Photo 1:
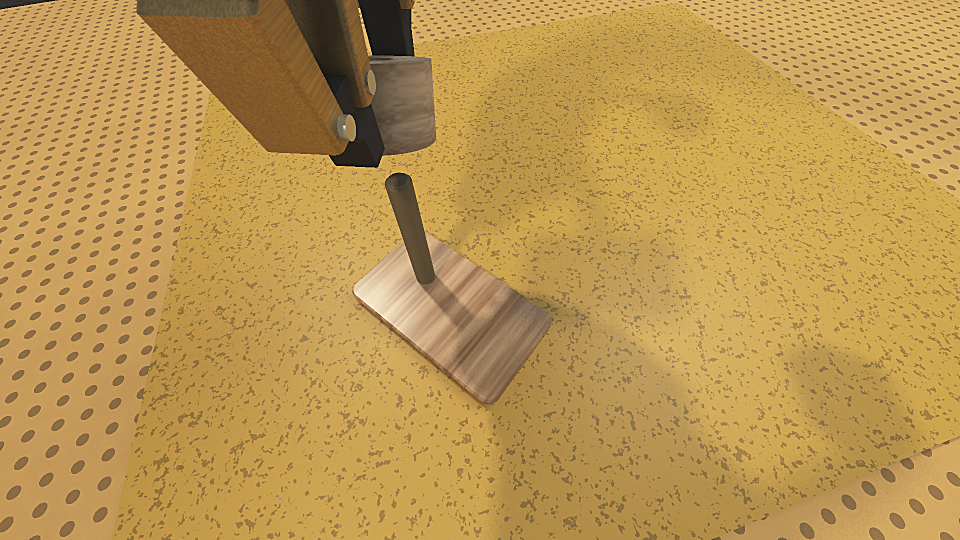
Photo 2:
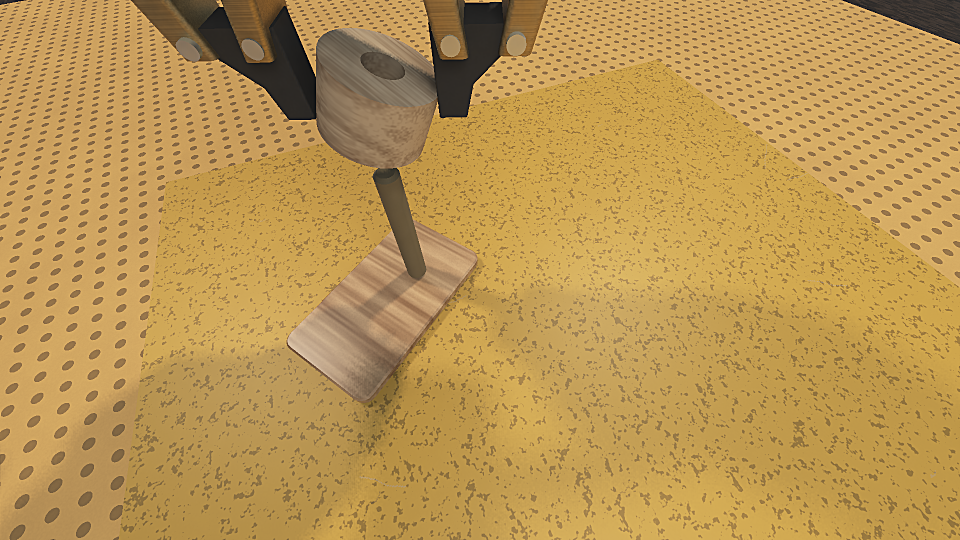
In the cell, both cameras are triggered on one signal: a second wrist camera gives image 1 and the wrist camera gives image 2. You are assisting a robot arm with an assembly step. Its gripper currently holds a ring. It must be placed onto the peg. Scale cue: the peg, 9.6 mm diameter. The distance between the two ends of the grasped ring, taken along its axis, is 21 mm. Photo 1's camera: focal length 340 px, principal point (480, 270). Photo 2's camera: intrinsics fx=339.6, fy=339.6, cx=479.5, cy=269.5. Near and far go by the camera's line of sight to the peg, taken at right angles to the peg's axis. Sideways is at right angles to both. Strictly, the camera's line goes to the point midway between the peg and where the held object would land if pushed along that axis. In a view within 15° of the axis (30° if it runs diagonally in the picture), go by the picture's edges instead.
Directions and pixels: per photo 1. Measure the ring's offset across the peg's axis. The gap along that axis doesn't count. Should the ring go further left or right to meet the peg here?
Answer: right

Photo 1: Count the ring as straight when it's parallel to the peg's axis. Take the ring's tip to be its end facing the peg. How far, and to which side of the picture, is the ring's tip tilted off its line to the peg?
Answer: 8° to the left

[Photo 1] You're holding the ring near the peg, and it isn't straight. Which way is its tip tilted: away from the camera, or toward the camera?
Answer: toward
